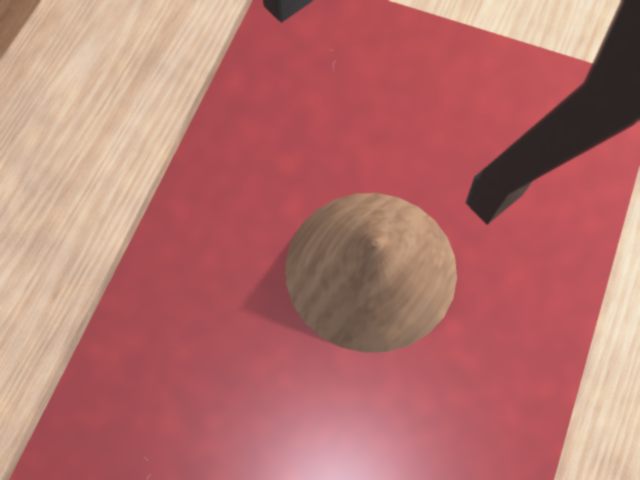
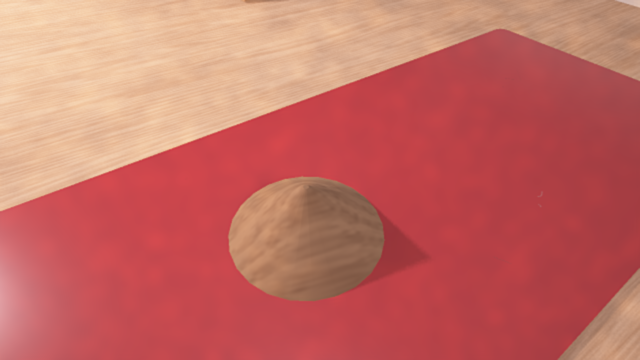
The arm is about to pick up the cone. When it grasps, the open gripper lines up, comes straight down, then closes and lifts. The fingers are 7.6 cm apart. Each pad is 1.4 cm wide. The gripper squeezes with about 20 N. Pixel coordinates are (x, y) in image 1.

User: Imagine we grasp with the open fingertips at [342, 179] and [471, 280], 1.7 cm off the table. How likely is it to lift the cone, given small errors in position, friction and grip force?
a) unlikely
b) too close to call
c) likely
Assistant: a
